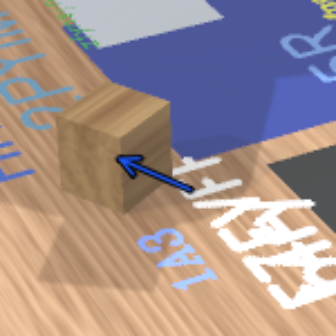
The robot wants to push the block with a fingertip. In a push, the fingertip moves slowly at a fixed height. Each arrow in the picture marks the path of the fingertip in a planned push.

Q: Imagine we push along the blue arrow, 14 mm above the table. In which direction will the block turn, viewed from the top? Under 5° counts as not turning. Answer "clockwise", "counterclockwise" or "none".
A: clockwise
